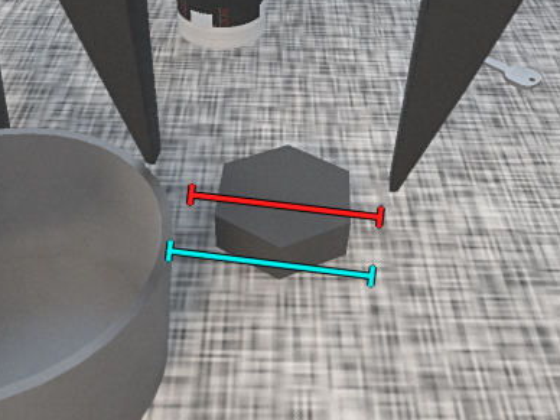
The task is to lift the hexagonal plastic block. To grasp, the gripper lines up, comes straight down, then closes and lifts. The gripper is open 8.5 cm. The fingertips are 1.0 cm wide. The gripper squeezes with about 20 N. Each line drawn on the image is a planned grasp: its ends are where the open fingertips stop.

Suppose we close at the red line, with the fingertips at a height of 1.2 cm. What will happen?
It's held firmly, and lifts cleanly.
